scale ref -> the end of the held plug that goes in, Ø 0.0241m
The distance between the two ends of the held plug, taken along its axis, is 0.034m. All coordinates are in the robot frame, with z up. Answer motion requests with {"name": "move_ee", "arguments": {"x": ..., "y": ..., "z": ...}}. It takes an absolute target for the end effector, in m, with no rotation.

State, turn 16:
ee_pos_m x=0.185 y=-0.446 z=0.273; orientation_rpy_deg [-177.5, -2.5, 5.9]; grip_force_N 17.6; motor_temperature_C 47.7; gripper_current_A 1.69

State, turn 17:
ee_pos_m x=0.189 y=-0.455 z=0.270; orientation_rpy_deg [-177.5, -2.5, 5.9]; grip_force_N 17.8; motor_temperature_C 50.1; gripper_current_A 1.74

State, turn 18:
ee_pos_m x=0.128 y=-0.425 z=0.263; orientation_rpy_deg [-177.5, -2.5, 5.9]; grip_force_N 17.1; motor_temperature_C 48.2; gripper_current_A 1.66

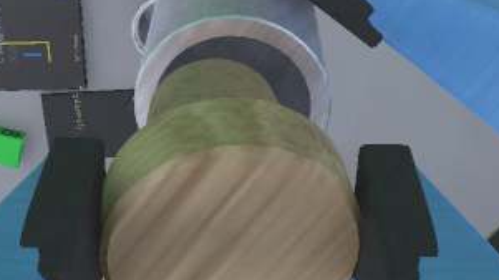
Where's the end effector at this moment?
x=0.128 y=-0.425 z=0.263
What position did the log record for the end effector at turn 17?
x=0.189 y=-0.455 z=0.270
